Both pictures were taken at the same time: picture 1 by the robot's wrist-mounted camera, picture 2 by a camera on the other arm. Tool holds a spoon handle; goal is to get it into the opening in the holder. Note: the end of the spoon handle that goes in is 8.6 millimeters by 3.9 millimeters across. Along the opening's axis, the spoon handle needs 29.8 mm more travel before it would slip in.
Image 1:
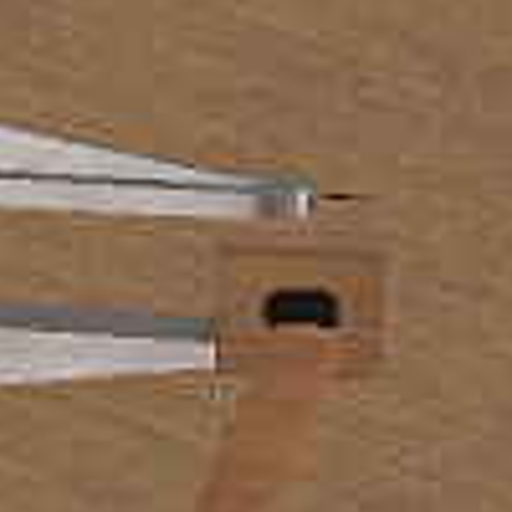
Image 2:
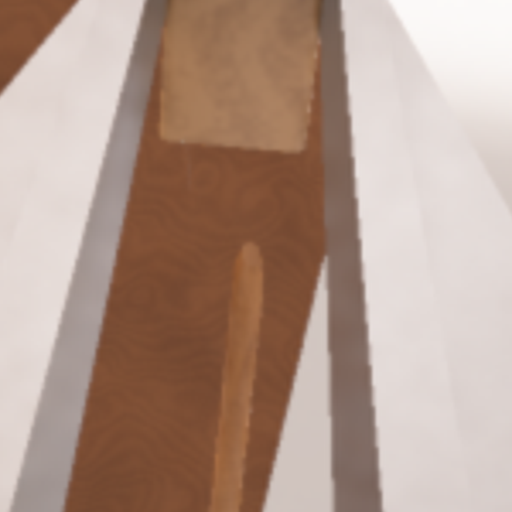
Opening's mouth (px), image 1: (301, 312)
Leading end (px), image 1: (310, 335)
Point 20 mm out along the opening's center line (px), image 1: (307, 348)
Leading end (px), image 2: (251, 254)
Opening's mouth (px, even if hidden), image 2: (236, 89)
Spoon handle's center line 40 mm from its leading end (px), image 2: (229, 466)
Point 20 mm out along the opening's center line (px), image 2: (226, 201)
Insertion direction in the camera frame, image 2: [0.08, -0.85, -0.52]
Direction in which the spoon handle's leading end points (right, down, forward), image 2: [0.09, -0.91, -0.40]
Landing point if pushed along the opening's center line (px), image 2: (268, 91)
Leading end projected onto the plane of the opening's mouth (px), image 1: (302, 282)

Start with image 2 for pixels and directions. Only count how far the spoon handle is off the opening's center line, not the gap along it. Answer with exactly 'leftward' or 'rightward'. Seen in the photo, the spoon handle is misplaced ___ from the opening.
rightward

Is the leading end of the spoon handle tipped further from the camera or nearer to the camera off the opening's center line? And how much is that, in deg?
Further, 8 degrees

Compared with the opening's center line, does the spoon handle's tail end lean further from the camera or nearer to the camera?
Nearer

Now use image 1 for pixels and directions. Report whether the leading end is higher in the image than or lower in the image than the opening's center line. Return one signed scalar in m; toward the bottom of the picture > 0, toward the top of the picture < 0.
-0.0041

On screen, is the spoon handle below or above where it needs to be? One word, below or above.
above
